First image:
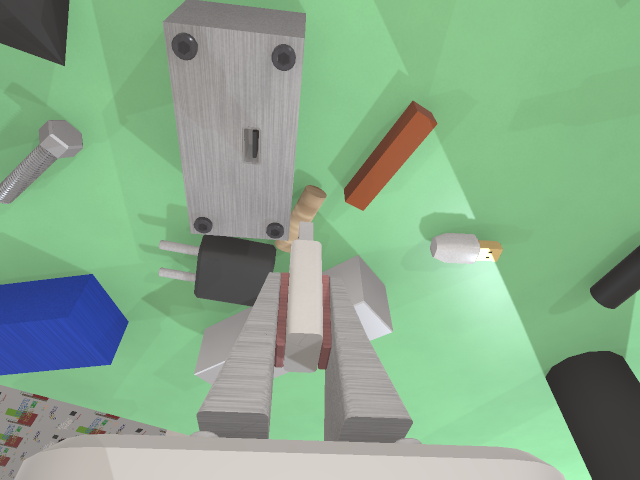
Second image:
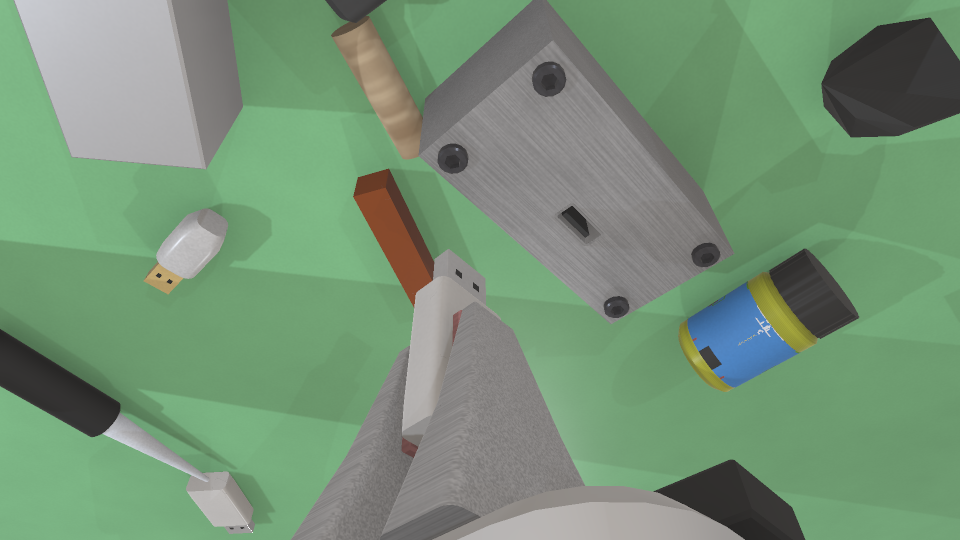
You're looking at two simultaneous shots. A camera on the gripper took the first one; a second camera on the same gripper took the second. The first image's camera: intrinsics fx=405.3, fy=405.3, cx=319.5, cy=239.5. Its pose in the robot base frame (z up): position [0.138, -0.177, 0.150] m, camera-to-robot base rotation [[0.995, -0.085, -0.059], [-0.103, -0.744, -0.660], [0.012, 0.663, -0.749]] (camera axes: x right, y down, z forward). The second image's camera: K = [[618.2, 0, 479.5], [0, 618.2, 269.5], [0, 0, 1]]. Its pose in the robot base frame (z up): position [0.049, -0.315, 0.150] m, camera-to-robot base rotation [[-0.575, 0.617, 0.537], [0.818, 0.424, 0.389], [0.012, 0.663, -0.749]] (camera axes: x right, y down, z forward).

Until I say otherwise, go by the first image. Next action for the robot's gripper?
Shift the gripped plug 20.9 mm left and 20.3 mm closer to the camera. Then slide it straight in.
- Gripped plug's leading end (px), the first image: [305, 235]
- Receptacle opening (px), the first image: [251, 146]
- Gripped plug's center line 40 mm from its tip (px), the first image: [302, 336]
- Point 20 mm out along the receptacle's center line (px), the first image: [243, 179]
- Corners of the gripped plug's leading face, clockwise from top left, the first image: [299, 220], [313, 221], [310, 248], [297, 247]
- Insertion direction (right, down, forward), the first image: [-0.01, -0.66, 0.75]
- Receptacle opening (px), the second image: [579, 225]
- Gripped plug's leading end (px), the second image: [460, 268]
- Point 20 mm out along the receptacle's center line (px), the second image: [591, 280]
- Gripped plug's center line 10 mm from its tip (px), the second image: [459, 299]
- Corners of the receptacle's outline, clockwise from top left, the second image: [556, 216], [572, 205], [601, 234], [586, 244]
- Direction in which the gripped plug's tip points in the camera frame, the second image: [0.00, -0.66, 0.75]
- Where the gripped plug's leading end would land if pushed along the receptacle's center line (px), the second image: [461, 219]
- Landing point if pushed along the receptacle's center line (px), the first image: [305, 202]
